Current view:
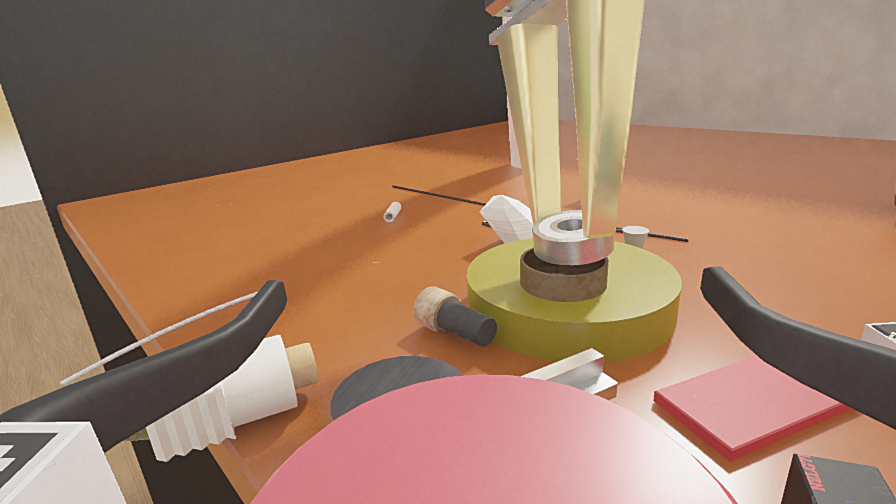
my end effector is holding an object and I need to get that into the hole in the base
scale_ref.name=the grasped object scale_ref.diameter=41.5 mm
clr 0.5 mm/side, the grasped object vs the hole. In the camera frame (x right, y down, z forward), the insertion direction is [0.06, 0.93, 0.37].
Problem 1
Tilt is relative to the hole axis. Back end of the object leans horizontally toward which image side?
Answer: Left

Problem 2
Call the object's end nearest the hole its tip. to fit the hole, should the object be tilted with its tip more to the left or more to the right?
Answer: left

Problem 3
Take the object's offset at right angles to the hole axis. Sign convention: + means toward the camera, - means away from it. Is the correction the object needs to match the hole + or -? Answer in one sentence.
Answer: The correction is +.

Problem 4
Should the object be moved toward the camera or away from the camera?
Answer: toward the camera

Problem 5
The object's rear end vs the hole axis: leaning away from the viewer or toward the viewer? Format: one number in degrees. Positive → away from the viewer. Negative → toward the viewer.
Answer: -4

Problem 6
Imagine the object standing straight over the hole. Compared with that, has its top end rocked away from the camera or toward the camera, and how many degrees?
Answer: Toward the camera, 4 degrees.

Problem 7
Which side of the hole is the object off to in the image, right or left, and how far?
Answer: Right, 4.9 mm

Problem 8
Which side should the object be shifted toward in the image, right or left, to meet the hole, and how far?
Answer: Left, 4.9 mm
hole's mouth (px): [563, 258]
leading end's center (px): [573, 247]
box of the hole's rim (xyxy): [523, 244, 605, 275]
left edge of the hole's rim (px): [523, 257]
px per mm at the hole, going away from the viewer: 0.7
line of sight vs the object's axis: 65 degrees
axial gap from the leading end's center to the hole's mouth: 4.8 mm
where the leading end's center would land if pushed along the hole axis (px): [573, 255]
